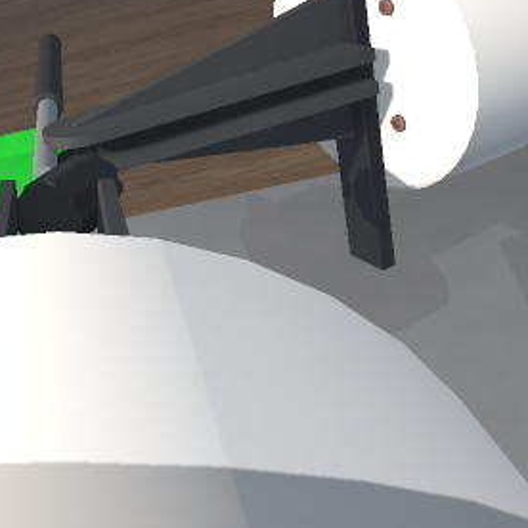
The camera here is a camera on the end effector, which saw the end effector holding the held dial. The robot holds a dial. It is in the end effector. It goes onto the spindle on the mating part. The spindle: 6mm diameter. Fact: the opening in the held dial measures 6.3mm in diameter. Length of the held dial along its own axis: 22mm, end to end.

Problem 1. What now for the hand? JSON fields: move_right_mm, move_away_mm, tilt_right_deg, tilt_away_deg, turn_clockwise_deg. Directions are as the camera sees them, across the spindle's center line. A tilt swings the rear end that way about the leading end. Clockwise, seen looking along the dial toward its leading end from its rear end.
{"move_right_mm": -10.7, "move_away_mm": -0.7, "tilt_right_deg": 27, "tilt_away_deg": 3, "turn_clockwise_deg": 0}
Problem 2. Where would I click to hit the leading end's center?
(91, 185)
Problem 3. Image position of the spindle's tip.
(44, 179)
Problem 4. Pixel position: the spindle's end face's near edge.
(44, 166)
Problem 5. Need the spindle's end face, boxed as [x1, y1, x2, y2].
[32, 166, 57, 191]
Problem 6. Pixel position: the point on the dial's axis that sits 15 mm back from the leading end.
(62, 207)
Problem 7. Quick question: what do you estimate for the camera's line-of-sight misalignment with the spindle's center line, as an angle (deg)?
21
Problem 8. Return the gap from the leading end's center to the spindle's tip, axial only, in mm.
3.6
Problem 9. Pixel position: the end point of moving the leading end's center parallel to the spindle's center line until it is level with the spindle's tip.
(90, 179)
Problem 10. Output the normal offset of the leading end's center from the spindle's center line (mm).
10.7
